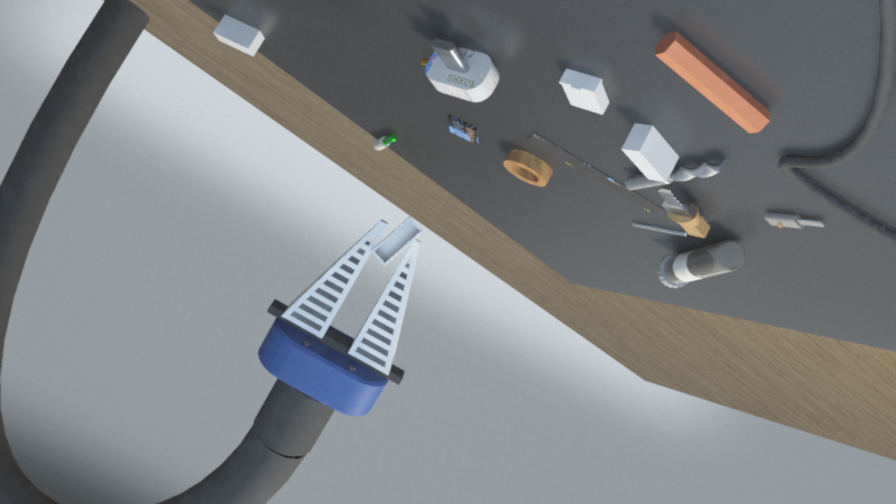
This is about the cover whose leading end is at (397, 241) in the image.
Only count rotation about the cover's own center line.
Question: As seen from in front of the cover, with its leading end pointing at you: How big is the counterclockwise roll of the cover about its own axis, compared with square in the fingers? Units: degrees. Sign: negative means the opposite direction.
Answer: -19
